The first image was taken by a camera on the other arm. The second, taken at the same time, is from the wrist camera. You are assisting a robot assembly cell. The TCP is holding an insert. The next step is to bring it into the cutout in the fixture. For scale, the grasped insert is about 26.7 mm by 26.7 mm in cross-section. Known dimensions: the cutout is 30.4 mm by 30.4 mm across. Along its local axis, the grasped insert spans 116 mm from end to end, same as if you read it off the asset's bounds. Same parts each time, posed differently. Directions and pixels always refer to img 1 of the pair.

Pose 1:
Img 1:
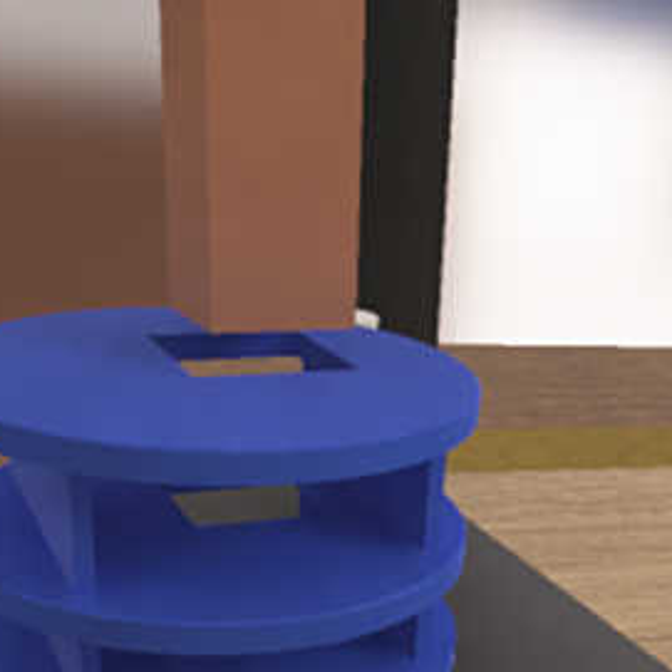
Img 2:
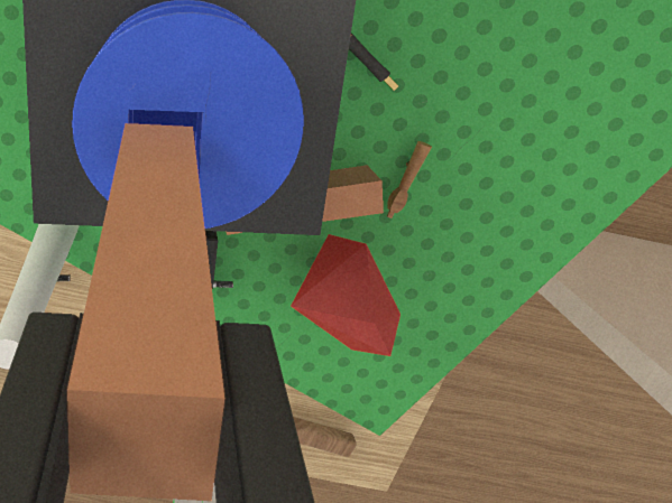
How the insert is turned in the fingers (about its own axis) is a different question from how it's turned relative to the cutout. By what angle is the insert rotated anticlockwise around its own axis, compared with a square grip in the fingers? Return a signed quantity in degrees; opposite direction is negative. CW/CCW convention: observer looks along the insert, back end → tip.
0.0
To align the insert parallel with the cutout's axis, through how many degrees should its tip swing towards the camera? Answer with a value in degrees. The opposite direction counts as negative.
-2.7
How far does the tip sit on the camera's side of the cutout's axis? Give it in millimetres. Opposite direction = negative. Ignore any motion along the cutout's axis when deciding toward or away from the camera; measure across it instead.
-2.8
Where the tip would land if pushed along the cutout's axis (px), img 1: (260, 348)

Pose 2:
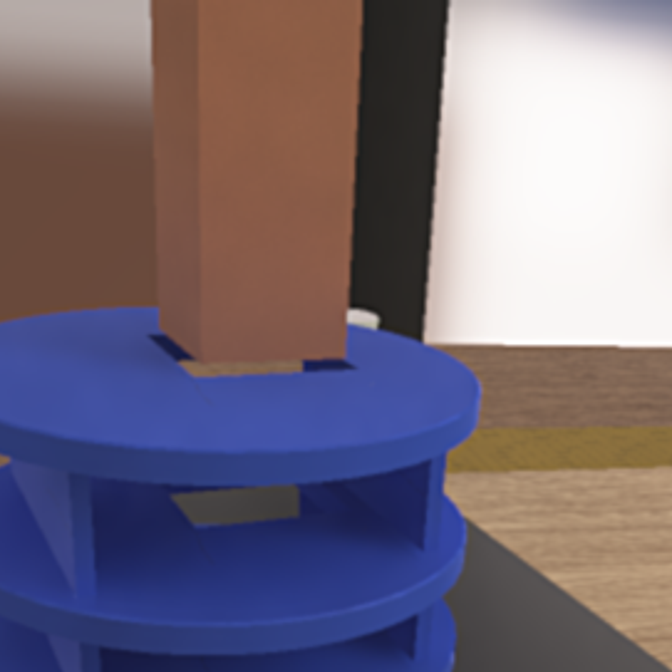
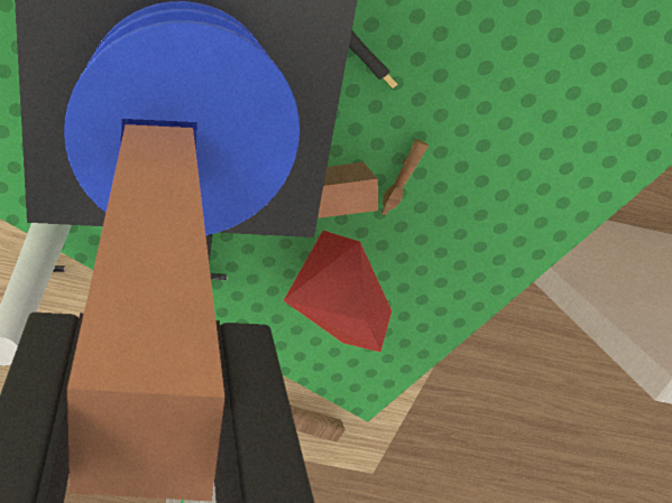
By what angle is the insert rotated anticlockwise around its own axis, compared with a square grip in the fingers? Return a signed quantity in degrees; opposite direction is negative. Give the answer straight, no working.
0.0
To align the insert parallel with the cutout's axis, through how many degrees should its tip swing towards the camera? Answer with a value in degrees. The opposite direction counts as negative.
0.0
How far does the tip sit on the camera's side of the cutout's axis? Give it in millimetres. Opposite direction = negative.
0.0
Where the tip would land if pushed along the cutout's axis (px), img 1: (250, 351)

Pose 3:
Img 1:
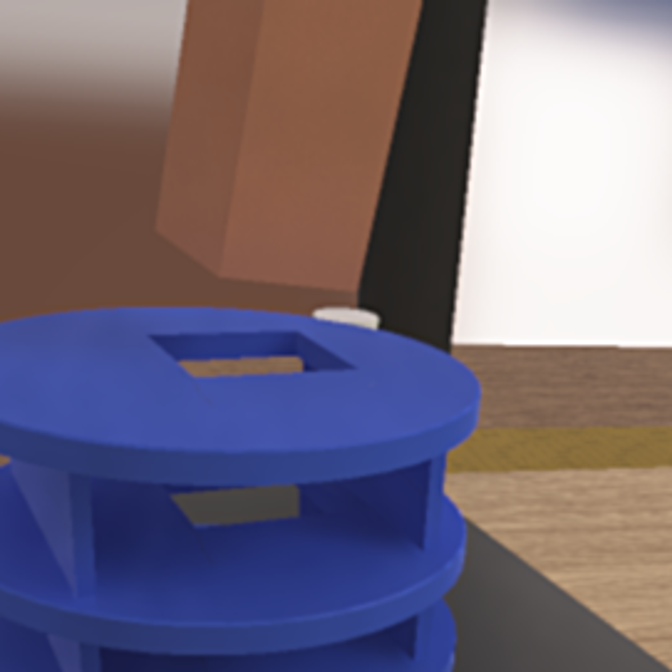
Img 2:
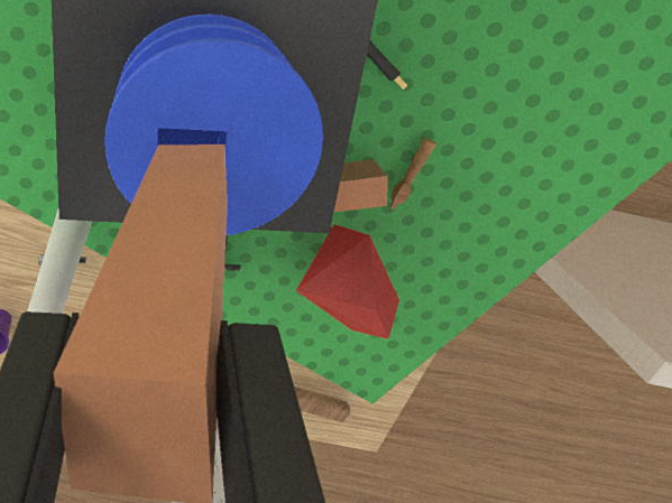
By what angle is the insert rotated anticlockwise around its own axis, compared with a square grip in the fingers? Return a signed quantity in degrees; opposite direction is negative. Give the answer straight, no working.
6.9
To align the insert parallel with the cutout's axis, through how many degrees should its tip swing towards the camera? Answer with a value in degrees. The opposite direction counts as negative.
2.8
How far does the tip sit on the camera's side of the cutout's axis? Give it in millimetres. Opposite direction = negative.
2.2
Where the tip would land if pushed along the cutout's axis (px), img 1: (254, 354)
